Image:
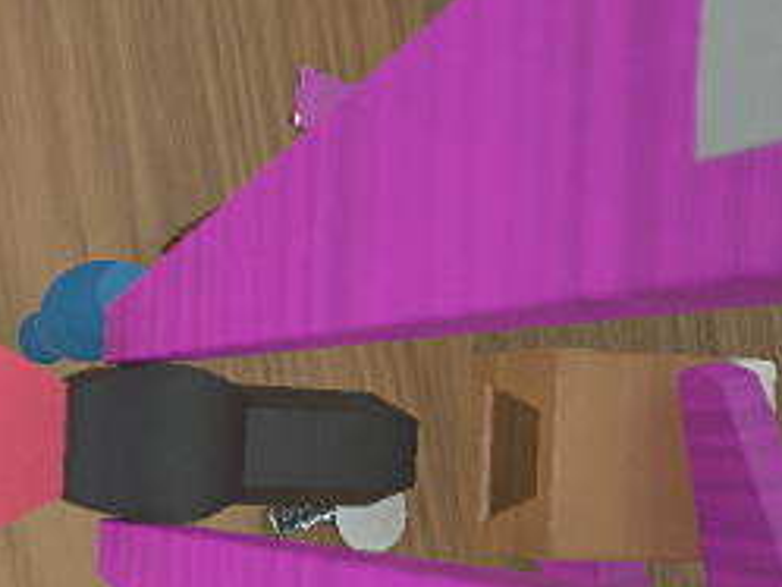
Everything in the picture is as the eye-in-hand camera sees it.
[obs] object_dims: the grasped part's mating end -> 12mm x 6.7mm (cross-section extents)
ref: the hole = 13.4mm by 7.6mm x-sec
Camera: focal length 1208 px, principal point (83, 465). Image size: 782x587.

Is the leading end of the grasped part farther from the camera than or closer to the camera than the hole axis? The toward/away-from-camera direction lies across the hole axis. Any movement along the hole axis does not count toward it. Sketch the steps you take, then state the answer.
Tip at (397, 451), hole at (509, 452)
Gap along the axis ≈ 8.8 mm
Pushed straight in, it lands at (472, 454)
Its miss has a component of 36.6 px farther from the camera
Scale that way ≈ 6.06 px/mm
Offset = 36.6 / 6.06 = 6.0 mm
Answer: Farther
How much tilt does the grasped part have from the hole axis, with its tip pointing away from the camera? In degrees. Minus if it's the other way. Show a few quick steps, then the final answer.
If it were straight, the grasped part would be seen about 58° from end-on
It's seen about 51° from end-on
Its tail end leans 58 - 51 = 7° closer to the camera, so its tip points farther from the camera
Answer: +7
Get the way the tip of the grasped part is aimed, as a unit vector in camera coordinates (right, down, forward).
[0.91, 0.03, 0.41]
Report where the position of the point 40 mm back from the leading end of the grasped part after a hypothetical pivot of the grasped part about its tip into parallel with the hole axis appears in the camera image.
(14, 438)
